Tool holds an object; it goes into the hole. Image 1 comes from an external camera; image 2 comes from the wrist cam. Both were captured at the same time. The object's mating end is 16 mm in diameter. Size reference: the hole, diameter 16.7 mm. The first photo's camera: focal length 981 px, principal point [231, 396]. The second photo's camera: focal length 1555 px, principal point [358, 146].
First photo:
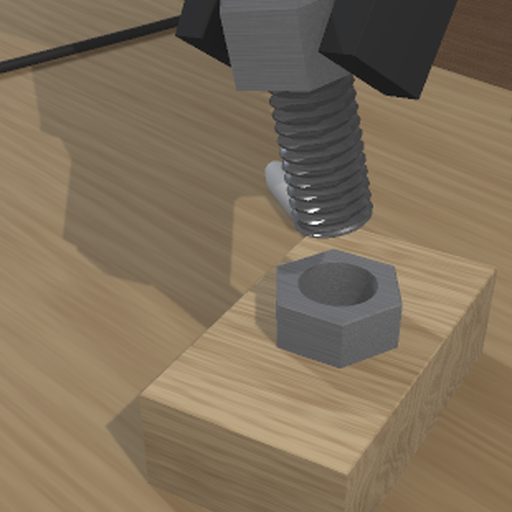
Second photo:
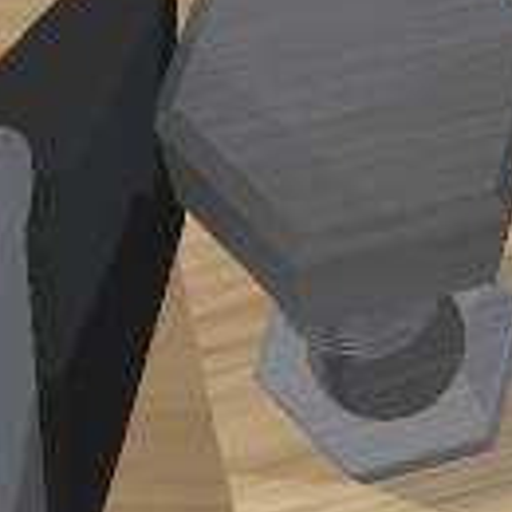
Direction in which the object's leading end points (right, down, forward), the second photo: [0.00, 0.39, 0.92]
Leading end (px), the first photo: [333, 219]
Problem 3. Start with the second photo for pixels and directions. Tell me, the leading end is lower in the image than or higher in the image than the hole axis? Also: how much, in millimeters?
Higher, 2.8 mm
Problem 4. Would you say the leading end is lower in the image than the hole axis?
No
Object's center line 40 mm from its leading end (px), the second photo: [358, 104]
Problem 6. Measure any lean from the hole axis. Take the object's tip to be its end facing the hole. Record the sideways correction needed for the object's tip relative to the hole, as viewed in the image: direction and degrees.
Right, 9°
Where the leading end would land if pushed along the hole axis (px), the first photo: [329, 289]
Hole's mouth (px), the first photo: [337, 283]
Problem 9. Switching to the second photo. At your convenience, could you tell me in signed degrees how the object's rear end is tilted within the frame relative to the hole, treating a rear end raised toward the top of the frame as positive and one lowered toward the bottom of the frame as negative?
+7°
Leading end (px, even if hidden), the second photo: [358, 282]
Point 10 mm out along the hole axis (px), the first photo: [340, 241]
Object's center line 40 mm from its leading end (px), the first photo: [298, 13]
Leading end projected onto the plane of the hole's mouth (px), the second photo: [383, 313]
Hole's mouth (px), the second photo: [385, 339]
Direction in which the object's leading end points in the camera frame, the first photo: [0.21, 0.77, 0.60]
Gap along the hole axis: 16.3 mm
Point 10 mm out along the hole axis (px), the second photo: [370, 322]
